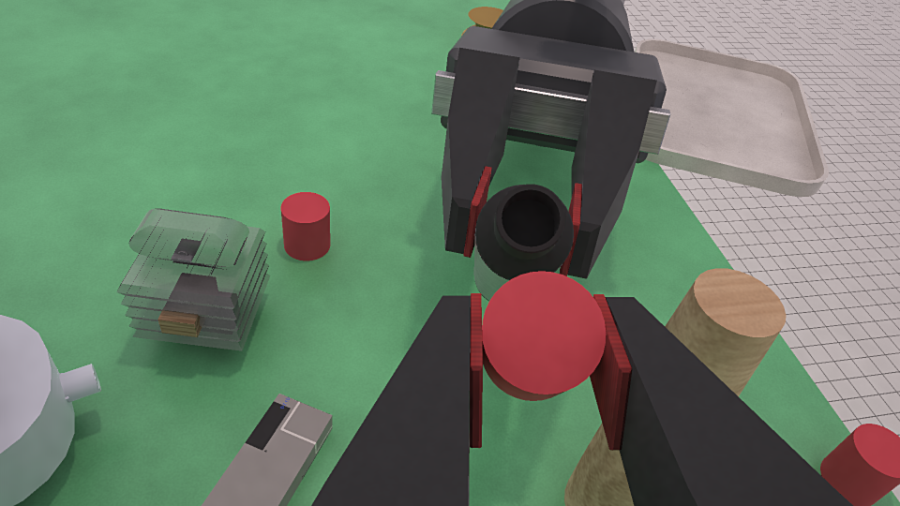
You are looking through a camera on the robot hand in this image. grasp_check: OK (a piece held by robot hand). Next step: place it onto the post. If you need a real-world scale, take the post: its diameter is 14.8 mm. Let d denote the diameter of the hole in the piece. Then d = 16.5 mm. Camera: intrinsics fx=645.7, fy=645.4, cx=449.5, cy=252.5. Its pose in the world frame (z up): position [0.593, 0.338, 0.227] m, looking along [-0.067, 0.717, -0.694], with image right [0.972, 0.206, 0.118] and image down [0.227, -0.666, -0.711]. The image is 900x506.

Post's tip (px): (530, 218)
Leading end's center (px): (531, 348)
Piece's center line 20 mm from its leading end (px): (541, 333)
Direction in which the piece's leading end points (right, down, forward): [0.03, 0.27, 0.96]
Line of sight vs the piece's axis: 9 degrees
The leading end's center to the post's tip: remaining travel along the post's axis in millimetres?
Can't tell exactly from nearly end-on: about 0 to 6 mm. A side view would help.
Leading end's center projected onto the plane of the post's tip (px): (530, 348)
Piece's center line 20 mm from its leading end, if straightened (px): (542, 348)
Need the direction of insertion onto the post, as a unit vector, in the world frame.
[0.00, 0.62, -0.79]
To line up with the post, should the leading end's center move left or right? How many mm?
Right, 1 mm
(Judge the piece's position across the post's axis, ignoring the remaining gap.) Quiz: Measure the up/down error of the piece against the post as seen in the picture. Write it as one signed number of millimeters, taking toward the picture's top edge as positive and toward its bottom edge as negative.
-27 mm
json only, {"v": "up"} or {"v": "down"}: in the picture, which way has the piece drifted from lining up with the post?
{"v": "down"}
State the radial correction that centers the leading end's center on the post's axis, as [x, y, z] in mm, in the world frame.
[-5.8, 20.8, 16.2]
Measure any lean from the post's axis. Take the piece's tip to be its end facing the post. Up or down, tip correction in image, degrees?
Up 7°
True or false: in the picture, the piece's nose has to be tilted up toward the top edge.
True
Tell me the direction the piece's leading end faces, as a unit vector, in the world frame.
[0.03, 0.52, -0.85]
